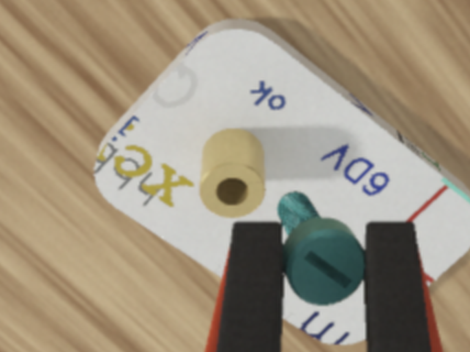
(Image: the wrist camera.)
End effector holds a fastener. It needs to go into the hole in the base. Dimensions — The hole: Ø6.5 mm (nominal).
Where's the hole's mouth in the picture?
(232, 191)

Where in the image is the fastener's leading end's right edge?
(311, 205)

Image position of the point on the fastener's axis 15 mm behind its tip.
(314, 244)

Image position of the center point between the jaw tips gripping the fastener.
(323, 256)

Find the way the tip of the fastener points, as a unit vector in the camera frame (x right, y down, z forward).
[-0.23, -0.21, 0.95]

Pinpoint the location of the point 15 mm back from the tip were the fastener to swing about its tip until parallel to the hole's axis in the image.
(299, 264)

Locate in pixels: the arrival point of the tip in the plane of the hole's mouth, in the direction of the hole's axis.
(286, 120)

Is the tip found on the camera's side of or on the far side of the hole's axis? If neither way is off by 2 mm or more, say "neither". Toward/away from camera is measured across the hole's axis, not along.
Camera's side

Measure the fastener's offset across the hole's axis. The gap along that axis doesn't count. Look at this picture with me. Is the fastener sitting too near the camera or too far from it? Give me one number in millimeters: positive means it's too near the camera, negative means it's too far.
+16 mm

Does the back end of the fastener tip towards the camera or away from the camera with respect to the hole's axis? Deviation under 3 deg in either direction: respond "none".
Towards

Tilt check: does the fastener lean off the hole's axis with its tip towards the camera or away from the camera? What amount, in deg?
12 deg away

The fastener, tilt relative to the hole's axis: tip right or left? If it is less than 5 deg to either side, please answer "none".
Left

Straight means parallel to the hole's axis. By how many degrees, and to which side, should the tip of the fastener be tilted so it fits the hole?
9° to the right
